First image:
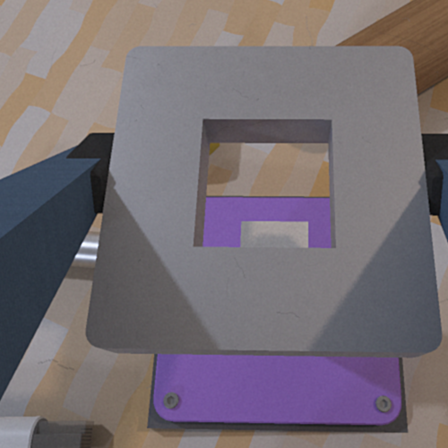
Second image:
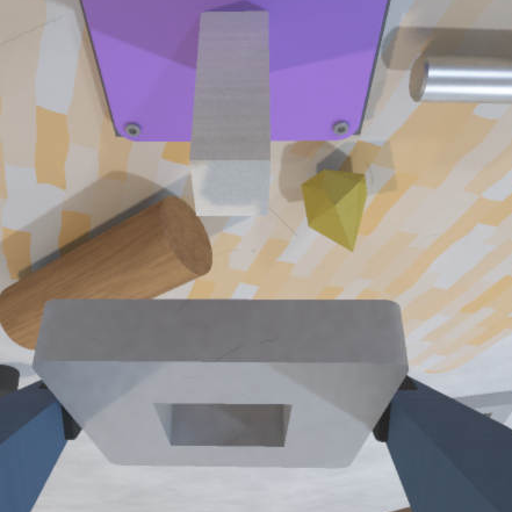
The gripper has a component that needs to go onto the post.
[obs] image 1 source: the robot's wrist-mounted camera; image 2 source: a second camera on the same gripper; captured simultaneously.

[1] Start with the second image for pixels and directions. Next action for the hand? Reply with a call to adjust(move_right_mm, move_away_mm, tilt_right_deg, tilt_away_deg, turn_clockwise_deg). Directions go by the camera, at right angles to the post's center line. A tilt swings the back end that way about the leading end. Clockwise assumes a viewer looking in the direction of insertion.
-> adjust(-0.1, 1.0, 0, 0, 0)
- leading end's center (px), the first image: (267, 199)
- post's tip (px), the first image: (274, 254)
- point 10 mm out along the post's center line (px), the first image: (273, 244)
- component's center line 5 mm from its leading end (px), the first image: (266, 190)
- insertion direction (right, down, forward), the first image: [0.02, 0.44, 0.90]
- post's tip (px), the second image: (231, 189)
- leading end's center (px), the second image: (226, 374)
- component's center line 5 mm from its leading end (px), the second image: (225, 401)
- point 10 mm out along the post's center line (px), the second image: (230, 226)
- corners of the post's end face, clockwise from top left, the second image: (189, 160), (270, 160), (268, 215), (196, 216)
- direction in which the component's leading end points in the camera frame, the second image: [0.02, -0.89, 0.45]
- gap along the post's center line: 44.4 mm
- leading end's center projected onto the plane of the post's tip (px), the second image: (231, 186)
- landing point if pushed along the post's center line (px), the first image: (273, 258)
